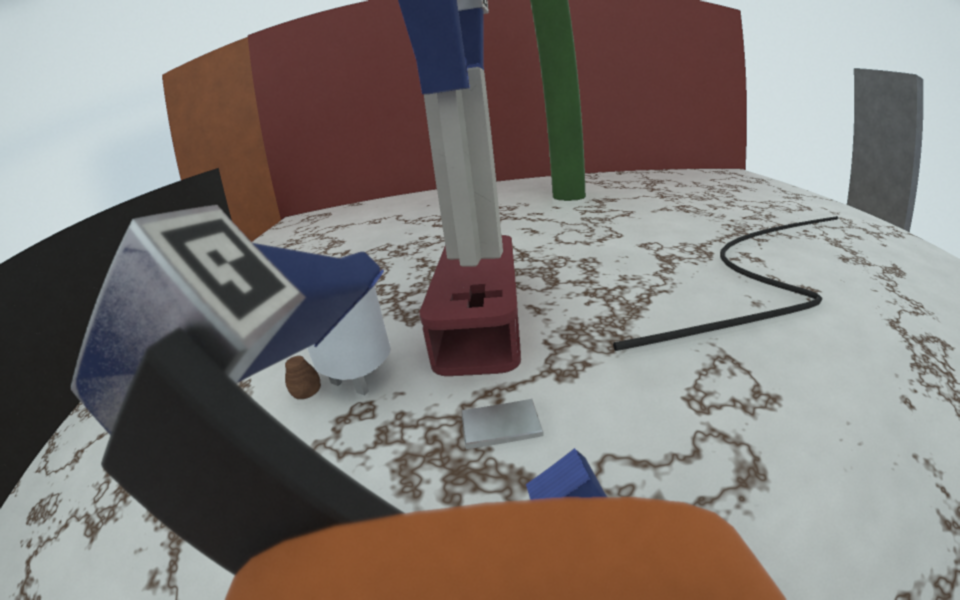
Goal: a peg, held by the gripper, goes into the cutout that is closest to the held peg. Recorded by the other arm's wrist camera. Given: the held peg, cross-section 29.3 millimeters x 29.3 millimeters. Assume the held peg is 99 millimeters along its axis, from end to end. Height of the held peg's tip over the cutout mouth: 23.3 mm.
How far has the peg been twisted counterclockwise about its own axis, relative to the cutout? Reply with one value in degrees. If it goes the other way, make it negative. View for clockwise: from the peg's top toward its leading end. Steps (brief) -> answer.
Across its leading end, its midline runs from (451, 257) to (499, 256)
Matched to the cutout, that would run from (451, 259) to (500, 254)
So it's rolled about 10° clockwise
Answer: -10

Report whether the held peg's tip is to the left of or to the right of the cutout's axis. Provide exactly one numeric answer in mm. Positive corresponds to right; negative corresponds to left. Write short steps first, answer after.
Leading end at (475, 256), cutout at (476, 295)
Gap along the axis ≈ 23.3 mm
Pushed straight in, it lands at (480, 295)
Its miss has a component of 3.6 px right
Scale that way ≈ 1.75 px/mm
Offset = 3.6 / 1.75 = 2.1 mm
Answer: 2.1
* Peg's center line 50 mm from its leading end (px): (464, 165)
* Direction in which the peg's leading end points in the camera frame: [0.11, 0.89, 0.45]
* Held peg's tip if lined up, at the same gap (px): (471, 257)
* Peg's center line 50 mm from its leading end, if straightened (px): (464, 165)
